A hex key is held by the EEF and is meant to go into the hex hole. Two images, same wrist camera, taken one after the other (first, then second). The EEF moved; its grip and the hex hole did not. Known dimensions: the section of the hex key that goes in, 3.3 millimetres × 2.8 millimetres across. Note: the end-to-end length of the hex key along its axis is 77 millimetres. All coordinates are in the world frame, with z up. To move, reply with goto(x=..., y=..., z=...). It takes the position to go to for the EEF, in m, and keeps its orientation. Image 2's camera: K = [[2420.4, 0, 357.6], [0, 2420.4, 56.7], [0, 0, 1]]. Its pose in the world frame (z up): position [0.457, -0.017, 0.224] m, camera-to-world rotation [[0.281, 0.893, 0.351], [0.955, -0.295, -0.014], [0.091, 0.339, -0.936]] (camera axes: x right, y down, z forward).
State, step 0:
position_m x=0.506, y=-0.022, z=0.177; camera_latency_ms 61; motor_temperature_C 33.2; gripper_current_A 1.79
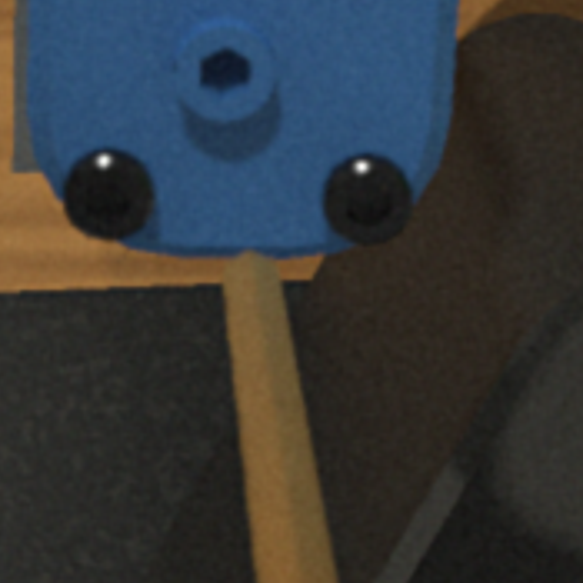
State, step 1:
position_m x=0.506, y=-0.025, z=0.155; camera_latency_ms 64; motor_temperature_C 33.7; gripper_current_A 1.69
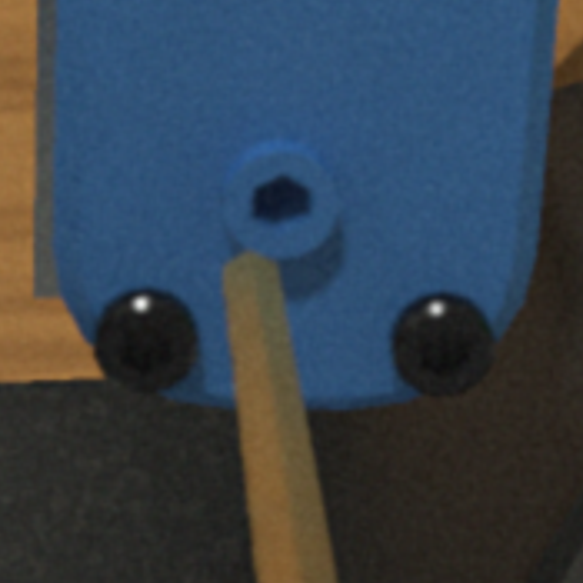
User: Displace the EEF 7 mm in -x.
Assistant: goto(x=0.499, y=-0.025, z=0.155)
